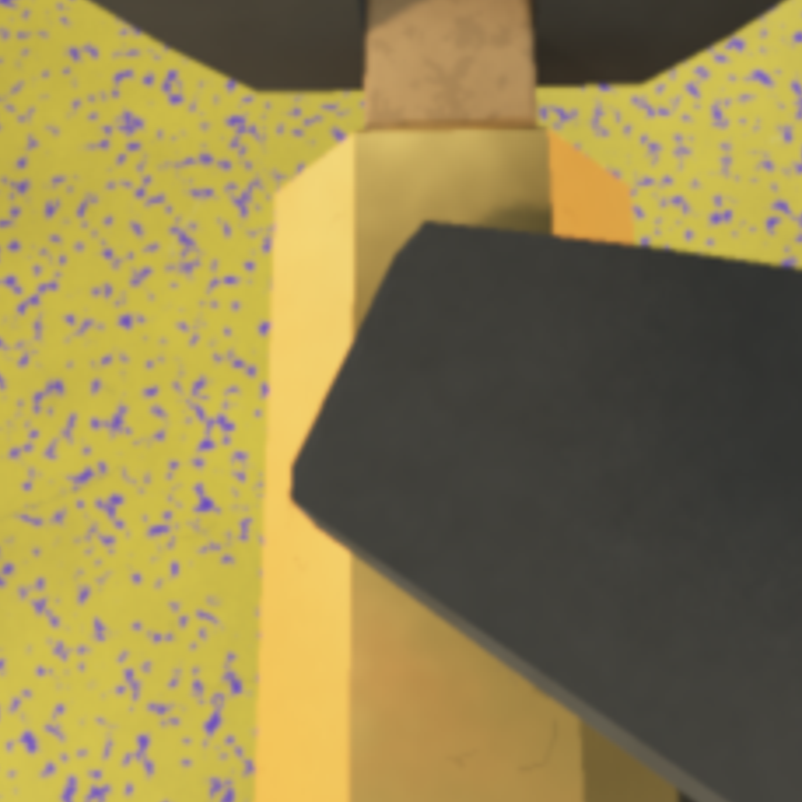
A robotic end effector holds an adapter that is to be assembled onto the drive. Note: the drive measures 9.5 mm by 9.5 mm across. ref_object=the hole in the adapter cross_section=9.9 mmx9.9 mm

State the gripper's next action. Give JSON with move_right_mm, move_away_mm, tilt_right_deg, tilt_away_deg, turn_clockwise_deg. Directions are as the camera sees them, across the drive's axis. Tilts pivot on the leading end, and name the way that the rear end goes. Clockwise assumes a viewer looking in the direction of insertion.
{"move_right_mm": 0.0, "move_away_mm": 0.0, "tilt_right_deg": 0, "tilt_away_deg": 0, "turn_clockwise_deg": 0}
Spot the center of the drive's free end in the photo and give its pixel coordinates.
(451, 151)
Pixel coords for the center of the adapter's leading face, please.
(452, 185)
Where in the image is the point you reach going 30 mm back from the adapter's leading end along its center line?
(465, 777)
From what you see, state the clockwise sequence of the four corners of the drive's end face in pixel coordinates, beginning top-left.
(364, 120), (538, 117), (531, 179), (373, 183)
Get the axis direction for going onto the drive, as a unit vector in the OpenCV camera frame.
[-0.02, -0.88, 0.47]
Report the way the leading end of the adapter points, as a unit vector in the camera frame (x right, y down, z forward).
[-0.02, -0.88, 0.47]
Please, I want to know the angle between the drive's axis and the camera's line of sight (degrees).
68 deg
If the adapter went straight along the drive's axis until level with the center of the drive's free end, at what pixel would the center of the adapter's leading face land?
(451, 151)
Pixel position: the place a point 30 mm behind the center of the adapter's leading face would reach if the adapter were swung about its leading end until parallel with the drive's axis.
(465, 777)
